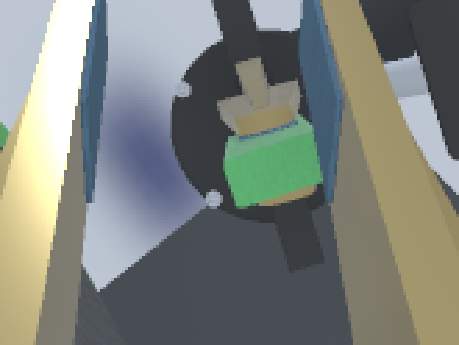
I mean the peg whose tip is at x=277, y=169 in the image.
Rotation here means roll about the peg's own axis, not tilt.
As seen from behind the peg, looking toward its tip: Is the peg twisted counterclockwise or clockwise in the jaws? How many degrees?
3° clockwise
